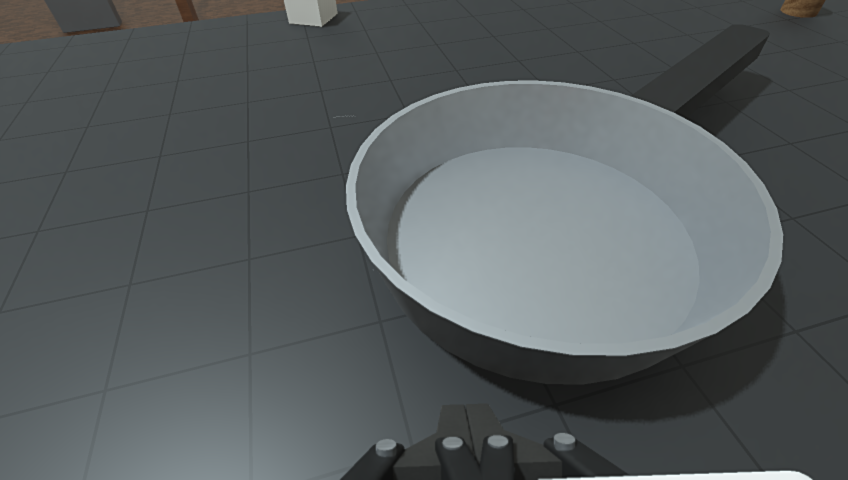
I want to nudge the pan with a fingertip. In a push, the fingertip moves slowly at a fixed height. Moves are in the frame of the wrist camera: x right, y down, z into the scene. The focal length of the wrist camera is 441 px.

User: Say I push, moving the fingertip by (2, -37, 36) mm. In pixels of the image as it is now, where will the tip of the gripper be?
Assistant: (462, 280)

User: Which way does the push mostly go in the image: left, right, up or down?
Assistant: up

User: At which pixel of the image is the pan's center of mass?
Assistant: (554, 206)

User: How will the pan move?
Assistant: It slides, and turns clockwise by about 10° (seen from above).
